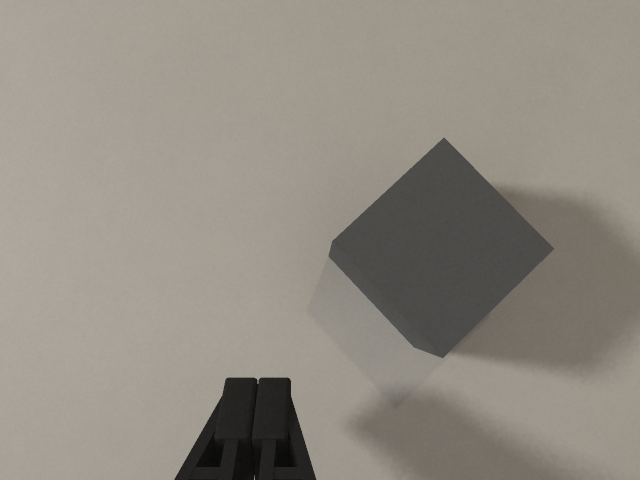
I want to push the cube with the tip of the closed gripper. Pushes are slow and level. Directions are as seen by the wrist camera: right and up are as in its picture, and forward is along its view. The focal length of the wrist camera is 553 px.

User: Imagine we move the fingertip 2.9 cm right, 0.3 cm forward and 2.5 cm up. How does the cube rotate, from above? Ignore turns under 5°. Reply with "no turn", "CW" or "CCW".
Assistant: no turn

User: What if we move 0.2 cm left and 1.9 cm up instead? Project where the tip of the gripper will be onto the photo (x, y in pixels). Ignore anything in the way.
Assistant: (251, 305)

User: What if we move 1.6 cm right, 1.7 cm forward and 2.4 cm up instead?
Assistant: (337, 273)

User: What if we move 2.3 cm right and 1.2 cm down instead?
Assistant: (372, 457)

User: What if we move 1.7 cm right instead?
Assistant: (343, 399)

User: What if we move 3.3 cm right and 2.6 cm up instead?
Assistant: (423, 270)
